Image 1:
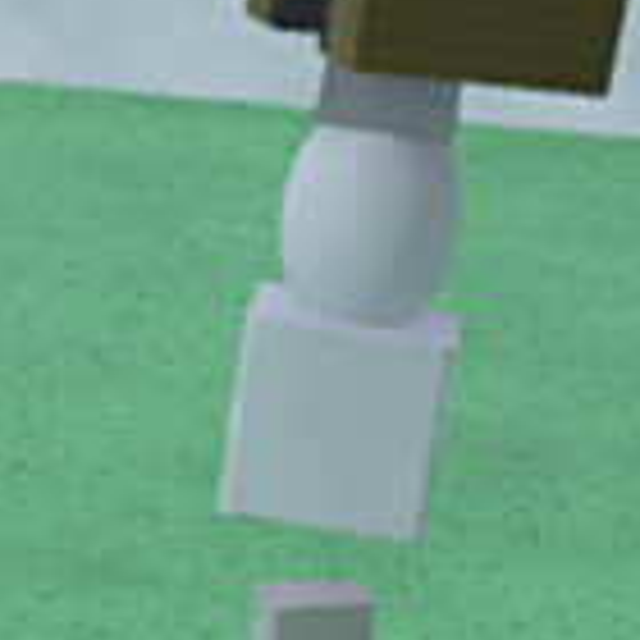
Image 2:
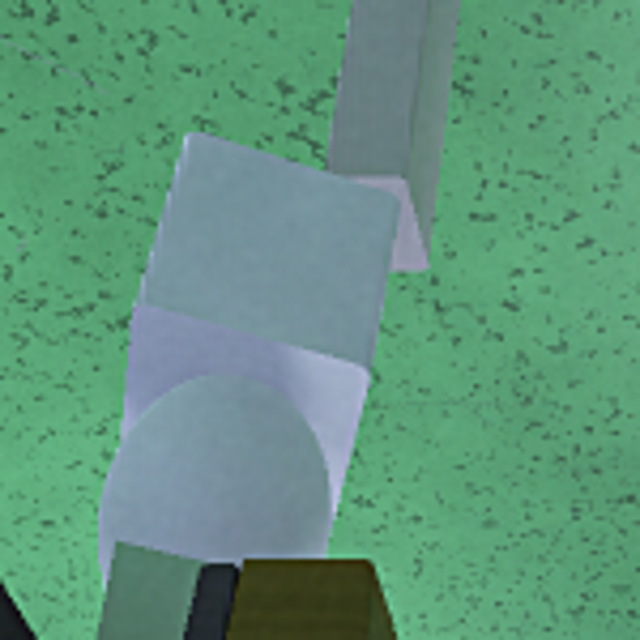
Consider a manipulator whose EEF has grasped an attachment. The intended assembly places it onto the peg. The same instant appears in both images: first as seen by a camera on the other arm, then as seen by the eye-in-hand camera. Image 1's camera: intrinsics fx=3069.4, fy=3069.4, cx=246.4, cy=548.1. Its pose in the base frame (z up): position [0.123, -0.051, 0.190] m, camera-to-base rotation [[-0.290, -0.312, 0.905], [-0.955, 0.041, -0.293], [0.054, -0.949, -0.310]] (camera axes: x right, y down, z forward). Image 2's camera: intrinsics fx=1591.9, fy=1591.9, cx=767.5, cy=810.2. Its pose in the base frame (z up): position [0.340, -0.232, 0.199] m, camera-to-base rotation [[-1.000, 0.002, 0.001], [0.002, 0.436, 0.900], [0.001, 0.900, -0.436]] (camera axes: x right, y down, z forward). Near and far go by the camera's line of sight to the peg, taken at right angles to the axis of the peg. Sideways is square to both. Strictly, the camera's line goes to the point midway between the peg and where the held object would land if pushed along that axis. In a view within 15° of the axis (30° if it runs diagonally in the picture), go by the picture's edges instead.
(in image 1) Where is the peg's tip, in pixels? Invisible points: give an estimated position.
(315, 593)
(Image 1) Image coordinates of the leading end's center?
(324, 508)
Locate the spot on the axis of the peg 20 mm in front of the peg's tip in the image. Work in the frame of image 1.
(328, 379)
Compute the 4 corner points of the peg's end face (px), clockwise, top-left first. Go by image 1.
(253, 584), (354, 579), (378, 603), (274, 608)
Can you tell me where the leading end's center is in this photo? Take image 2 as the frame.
(280, 257)
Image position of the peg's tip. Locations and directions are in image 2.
(376, 225)
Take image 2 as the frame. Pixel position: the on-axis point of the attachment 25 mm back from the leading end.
(222, 499)
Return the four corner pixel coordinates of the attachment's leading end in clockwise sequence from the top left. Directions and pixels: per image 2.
(186, 124), (404, 194), (360, 370), (165, 315)
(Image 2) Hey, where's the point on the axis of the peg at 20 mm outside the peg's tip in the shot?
(348, 422)
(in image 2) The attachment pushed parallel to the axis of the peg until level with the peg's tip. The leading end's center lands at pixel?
(290, 200)
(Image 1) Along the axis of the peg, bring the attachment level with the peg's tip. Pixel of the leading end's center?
(320, 570)
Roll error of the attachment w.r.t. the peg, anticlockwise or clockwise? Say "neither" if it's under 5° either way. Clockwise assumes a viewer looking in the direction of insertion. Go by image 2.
clockwise
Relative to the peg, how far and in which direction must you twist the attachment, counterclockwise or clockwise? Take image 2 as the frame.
Twist it 22° counterclockwise.
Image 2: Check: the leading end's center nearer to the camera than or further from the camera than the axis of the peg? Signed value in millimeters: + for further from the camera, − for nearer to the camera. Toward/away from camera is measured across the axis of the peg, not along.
0
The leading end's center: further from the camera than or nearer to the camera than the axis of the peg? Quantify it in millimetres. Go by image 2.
0 mm
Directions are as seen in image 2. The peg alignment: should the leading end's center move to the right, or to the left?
right
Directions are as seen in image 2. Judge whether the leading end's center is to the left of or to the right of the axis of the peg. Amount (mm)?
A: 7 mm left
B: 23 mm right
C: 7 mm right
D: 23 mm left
A
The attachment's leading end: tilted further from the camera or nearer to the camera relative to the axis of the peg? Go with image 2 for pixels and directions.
further
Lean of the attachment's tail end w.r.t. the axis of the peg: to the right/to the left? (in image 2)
left
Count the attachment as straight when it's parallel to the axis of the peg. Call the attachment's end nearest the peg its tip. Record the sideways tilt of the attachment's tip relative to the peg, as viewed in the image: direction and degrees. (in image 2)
Right, 2°
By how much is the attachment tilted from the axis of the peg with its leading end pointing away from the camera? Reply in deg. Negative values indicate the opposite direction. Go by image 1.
-2
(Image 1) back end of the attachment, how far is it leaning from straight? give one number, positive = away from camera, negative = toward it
+2°
